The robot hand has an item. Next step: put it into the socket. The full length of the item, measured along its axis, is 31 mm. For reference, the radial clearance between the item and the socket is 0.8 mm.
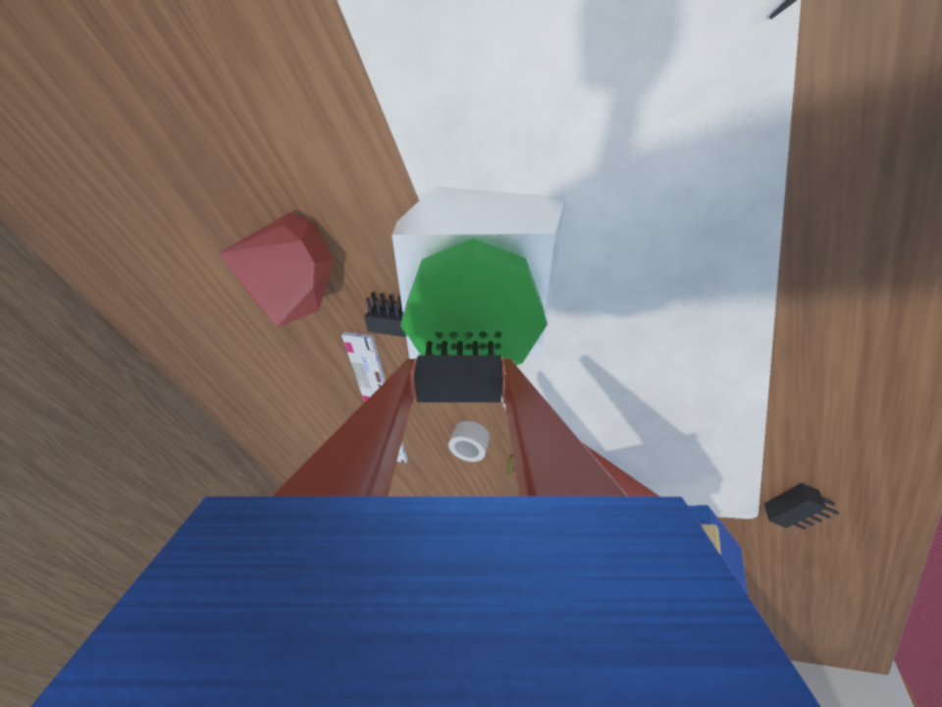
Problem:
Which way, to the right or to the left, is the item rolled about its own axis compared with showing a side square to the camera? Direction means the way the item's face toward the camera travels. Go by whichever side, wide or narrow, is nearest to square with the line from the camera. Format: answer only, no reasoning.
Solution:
left
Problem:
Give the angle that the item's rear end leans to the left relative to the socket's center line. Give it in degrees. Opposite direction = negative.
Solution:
0.0
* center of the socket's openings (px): [468, 341]
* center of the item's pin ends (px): [460, 349]
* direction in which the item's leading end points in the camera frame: [0.00, -0.64, 0.77]
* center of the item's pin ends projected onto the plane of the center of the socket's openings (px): [460, 338]
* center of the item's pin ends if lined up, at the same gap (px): [468, 351]
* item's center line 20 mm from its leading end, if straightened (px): [459, 374]
